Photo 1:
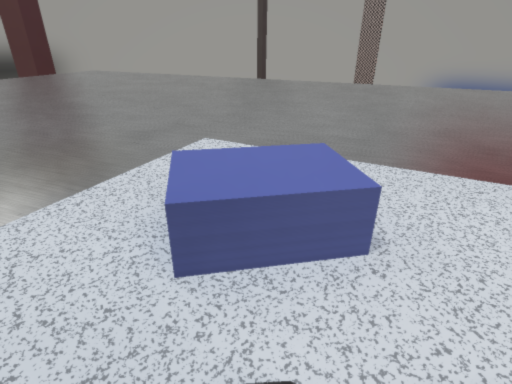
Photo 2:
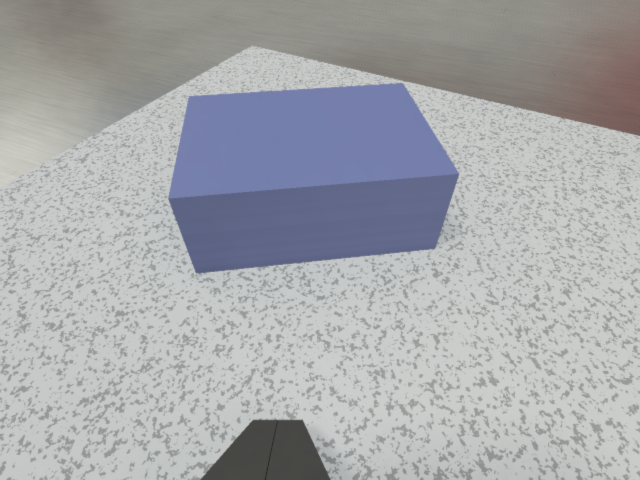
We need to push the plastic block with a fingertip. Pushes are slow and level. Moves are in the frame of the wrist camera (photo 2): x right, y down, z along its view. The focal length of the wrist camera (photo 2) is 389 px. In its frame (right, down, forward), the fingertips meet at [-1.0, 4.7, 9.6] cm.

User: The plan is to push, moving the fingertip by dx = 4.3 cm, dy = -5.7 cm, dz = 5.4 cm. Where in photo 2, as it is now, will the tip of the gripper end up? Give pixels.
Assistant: [406, 212]

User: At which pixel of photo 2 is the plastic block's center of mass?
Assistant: [308, 170]

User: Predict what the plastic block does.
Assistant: It slides, and turns counterclockwise by about 15° (seen from above).

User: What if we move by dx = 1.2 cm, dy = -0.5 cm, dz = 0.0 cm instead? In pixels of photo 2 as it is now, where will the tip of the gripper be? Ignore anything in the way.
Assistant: [328, 410]
